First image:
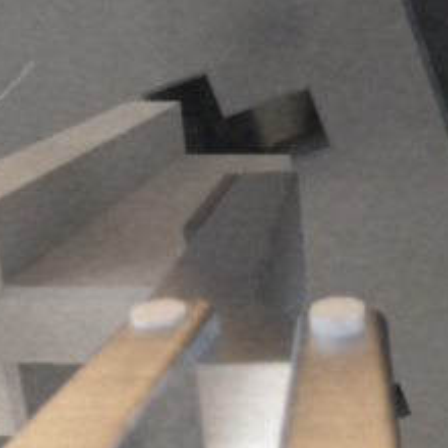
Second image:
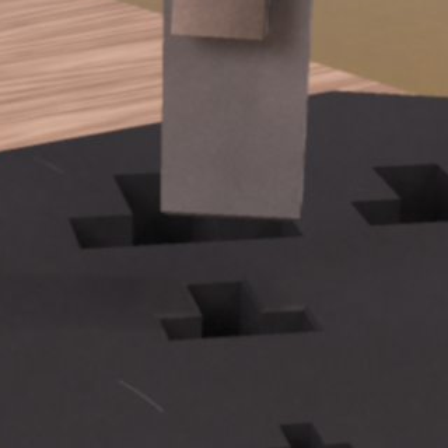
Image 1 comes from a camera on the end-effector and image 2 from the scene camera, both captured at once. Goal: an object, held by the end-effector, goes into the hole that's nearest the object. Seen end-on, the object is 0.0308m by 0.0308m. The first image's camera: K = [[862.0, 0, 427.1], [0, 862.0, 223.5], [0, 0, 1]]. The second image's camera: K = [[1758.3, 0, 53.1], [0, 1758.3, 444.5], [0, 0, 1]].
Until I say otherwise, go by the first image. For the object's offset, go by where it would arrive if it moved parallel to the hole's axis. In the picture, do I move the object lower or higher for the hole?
Move it higher in the picture.
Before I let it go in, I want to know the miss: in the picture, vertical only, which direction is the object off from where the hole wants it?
Down
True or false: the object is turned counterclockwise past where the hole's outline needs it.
False
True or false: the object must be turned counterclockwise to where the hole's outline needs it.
True
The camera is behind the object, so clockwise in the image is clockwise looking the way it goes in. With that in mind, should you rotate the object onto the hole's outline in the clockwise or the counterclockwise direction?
Rotate it in the counterclockwise direction.
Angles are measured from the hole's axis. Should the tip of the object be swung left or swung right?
It should be swung left.
